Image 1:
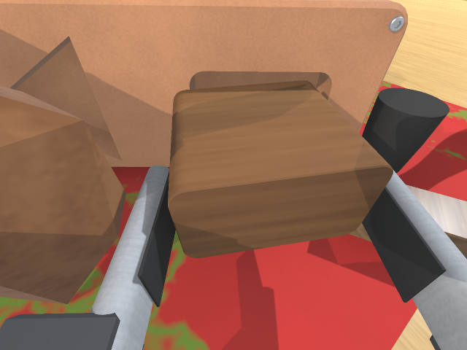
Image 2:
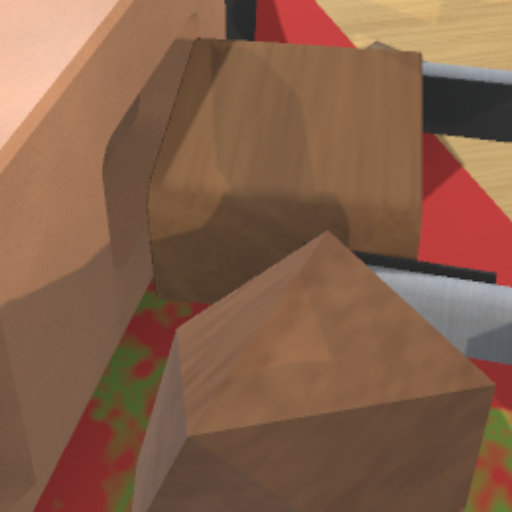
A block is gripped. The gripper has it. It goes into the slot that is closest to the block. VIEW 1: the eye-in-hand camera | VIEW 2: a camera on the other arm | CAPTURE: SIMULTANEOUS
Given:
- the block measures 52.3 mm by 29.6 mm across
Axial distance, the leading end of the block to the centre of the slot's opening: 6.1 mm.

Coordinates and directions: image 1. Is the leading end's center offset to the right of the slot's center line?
no

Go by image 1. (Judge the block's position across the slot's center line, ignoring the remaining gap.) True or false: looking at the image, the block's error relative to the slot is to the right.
False

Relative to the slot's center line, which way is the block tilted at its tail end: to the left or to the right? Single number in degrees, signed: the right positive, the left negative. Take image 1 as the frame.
8

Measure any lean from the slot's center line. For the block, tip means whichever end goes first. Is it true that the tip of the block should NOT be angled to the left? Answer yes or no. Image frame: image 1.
yes

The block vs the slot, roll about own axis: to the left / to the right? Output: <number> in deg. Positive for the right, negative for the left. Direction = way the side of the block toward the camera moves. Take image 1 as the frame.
-1

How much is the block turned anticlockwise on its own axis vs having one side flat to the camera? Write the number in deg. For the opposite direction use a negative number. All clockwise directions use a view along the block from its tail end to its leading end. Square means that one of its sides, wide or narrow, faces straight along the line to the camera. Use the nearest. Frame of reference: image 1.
-19

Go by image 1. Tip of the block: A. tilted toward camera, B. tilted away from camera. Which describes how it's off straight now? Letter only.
A

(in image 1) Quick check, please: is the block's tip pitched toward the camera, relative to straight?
Yes
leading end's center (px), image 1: x=244, y=121
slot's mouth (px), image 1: x=258, y=111
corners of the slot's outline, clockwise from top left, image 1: x=187, y=71, x=336, y=72, x=314, y=143, x=196, y=142
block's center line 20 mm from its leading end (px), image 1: x=255, y=152
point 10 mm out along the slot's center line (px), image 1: x=260, y=124
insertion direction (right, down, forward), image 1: [-0.01, -0.70, 0.72]
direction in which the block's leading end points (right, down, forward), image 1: [-0.16, -0.69, 0.71]
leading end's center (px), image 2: x=178, y=161
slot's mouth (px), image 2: x=159, y=135
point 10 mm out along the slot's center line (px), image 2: x=205, y=142
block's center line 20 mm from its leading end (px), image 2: x=276, y=168
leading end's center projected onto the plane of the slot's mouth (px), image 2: x=149, y=155
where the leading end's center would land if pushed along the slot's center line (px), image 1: x=243, y=113
